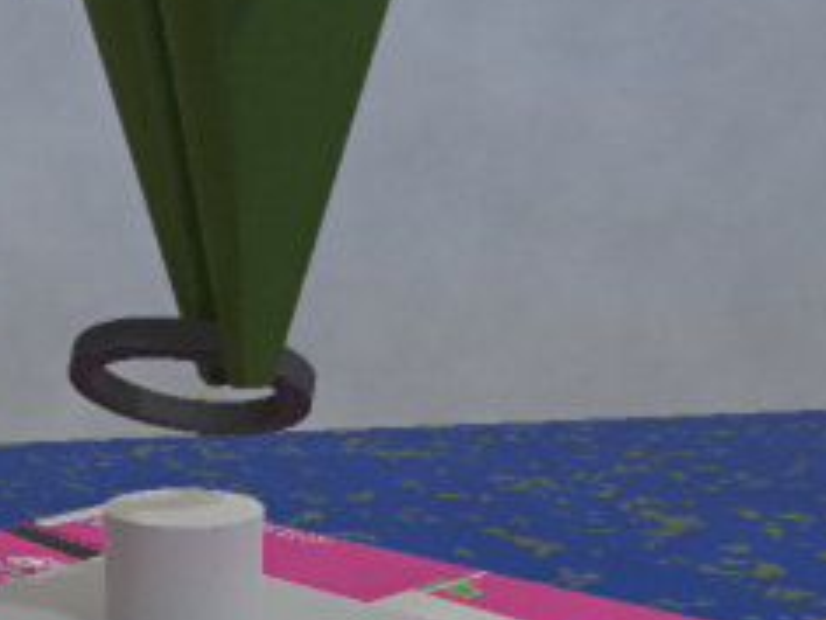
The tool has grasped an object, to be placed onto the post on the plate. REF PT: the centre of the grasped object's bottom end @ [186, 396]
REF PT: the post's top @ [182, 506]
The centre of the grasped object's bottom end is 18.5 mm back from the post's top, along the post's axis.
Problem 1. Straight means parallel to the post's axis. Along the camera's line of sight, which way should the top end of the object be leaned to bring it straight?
Toward the camera
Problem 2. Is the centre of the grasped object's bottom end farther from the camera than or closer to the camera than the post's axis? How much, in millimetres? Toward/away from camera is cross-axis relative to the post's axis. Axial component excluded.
Unclear from this view: somewhere between 14.0 mm closer and 4.0 mm closer. A closer look or another angle would help.
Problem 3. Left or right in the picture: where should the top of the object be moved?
Left
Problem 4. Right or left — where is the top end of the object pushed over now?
It is pushed over to the right.
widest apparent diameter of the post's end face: 159 px
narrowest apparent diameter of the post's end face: 38 px
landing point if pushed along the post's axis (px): [184, 519]
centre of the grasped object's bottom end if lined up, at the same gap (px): [183, 388]
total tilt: 29°
